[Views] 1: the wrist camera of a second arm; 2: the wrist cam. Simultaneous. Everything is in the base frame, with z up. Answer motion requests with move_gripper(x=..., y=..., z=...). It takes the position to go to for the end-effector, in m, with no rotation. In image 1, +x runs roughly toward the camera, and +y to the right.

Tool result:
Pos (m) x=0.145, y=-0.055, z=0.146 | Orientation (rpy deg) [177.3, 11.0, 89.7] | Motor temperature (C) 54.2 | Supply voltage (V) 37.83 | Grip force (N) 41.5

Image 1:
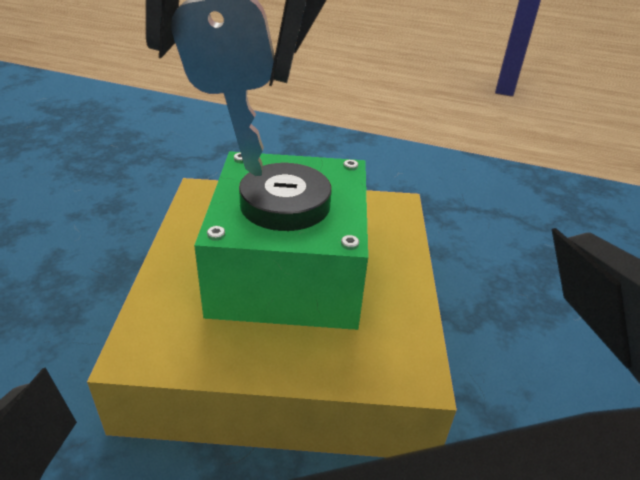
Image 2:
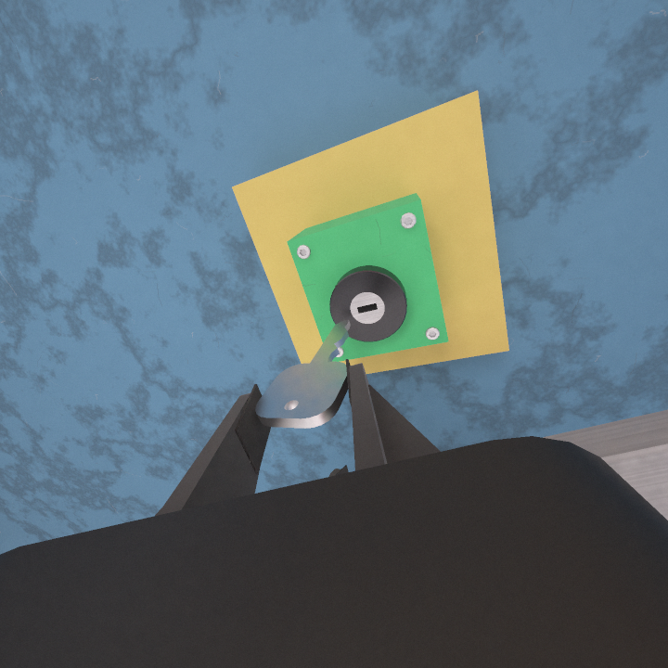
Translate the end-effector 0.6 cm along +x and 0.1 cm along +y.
move_gripper(x=0.151, y=-0.054, z=0.146)
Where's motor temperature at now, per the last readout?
54.2 C
